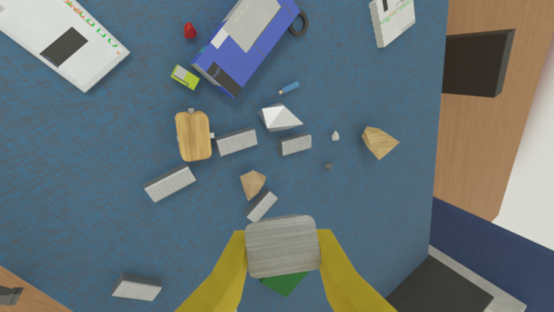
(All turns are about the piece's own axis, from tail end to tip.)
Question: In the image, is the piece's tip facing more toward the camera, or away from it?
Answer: Away
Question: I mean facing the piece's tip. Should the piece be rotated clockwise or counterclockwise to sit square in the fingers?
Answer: Counterclockwise
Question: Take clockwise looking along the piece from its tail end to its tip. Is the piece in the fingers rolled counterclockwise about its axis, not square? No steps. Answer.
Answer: Yes
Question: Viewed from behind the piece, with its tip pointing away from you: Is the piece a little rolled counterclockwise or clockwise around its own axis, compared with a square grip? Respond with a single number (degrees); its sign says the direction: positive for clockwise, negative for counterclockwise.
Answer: -7
